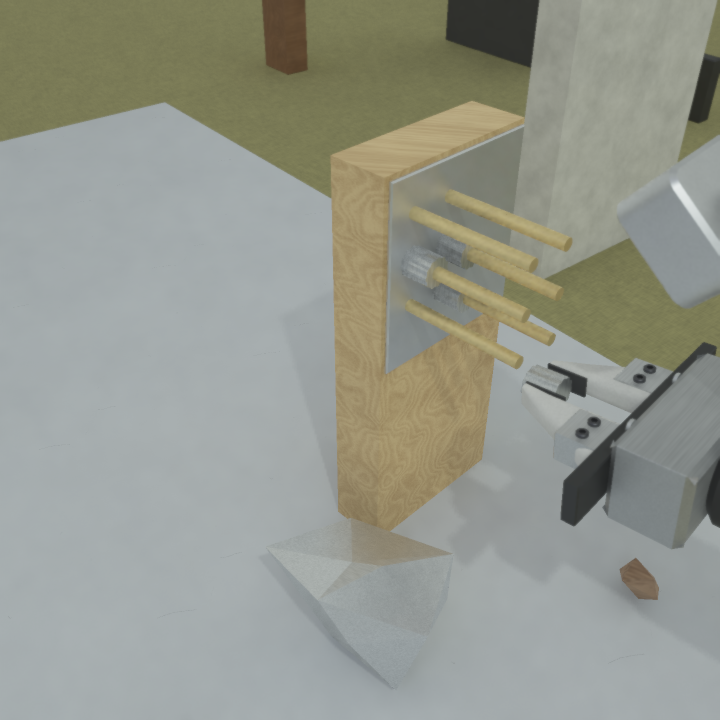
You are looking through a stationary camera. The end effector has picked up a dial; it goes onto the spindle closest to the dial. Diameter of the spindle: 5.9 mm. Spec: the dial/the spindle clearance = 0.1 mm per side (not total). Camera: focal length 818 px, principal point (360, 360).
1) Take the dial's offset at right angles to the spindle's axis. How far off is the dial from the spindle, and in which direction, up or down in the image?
4 mm down
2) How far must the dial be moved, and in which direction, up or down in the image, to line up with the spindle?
4 mm up
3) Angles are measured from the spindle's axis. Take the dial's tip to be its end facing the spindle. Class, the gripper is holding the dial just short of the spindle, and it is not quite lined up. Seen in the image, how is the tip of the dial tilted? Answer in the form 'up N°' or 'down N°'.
down 5°
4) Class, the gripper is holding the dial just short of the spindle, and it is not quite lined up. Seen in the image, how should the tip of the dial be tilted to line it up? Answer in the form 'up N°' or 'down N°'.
up 5°
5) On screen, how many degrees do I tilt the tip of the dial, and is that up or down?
5°, up
